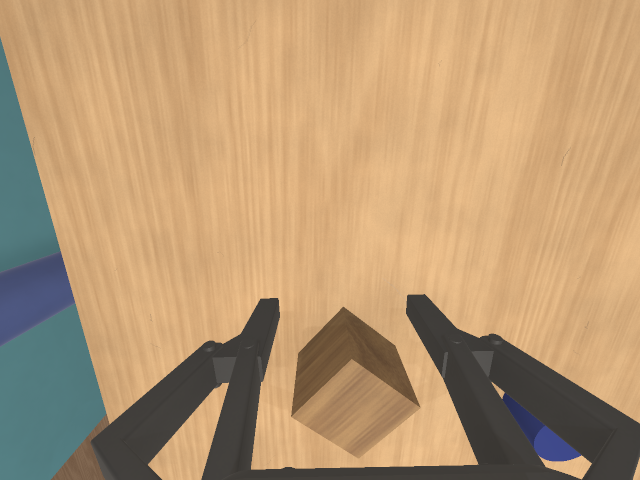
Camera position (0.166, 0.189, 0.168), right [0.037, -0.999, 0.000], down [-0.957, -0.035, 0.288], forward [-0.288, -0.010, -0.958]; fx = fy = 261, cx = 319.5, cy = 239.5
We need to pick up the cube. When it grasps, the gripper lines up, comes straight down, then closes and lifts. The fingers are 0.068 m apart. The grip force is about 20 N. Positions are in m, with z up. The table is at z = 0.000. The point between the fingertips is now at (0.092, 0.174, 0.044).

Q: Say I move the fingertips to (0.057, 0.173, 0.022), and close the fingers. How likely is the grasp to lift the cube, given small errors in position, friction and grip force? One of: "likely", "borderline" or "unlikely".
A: unlikely

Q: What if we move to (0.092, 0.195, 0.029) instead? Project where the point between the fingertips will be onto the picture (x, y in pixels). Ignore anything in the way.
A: (305, 291)

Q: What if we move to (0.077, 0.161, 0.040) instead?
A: (364, 325)

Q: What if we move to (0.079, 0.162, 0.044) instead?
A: (363, 328)

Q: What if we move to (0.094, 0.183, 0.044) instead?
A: (325, 302)

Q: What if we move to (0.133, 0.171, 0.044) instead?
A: (354, 233)

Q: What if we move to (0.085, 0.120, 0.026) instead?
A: (427, 304)

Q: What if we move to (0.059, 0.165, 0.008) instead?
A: (348, 320)

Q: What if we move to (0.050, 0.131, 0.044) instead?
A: (412, 372)
